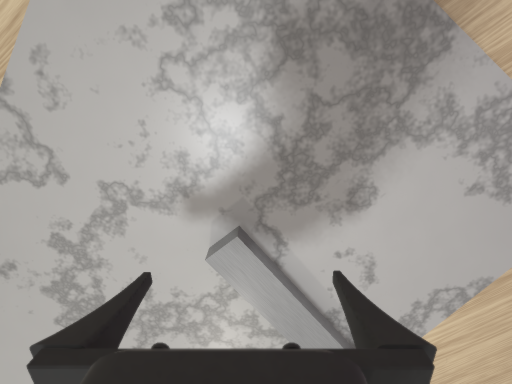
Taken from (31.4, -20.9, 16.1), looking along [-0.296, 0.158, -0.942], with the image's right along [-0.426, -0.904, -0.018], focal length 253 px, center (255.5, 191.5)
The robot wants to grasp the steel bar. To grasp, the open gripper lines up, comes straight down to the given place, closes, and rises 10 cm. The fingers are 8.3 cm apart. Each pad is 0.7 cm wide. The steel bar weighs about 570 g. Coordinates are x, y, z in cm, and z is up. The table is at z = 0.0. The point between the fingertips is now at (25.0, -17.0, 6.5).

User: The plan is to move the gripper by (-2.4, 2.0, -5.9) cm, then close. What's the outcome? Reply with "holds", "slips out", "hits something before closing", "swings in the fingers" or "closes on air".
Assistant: swings in the fingers

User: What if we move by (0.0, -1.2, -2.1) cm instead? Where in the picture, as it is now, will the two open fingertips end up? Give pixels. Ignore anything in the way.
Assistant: (186, 243) and (344, 242)

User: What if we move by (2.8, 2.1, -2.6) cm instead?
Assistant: (109, 220) and (263, 218)
